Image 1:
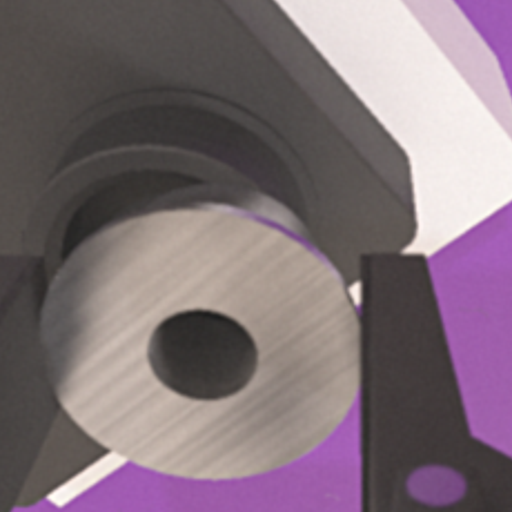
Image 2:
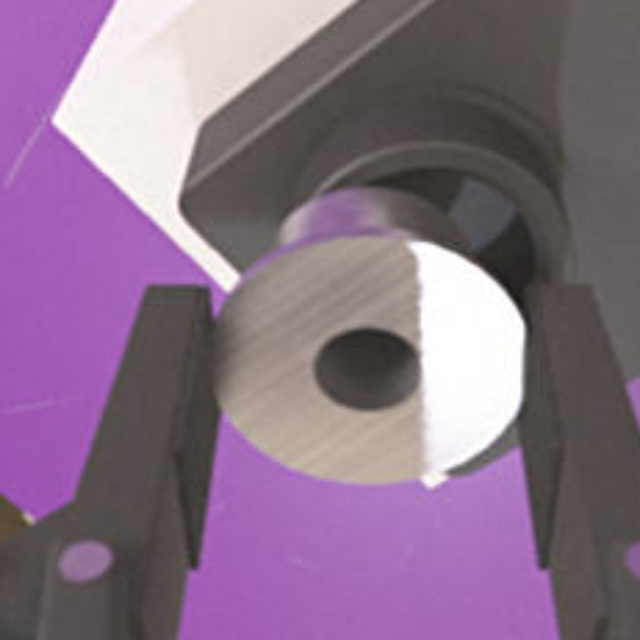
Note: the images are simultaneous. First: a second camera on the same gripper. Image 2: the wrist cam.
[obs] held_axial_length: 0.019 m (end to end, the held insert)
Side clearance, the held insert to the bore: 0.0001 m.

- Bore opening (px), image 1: (163, 276)
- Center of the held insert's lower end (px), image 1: (220, 279)
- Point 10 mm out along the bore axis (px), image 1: (150, 316)
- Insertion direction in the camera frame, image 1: [0.00, -0.55, 0.84]
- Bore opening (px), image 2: (430, 275)
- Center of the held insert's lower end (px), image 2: (370, 279)
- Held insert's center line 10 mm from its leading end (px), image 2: (369, 324)
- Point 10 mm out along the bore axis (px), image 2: (433, 316)
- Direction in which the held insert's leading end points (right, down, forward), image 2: [0.02, -0.60, 0.80]
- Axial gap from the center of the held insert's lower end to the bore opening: 1.0 mm
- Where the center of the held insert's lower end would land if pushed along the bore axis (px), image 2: (370, 275)
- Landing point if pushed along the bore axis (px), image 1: (221, 275)
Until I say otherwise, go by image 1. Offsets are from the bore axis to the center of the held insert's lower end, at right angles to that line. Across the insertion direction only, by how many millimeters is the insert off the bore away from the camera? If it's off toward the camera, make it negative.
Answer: -2.7 mm
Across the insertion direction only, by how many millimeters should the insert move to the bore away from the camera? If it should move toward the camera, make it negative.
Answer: +2.7 mm
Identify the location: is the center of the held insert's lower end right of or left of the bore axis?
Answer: Right
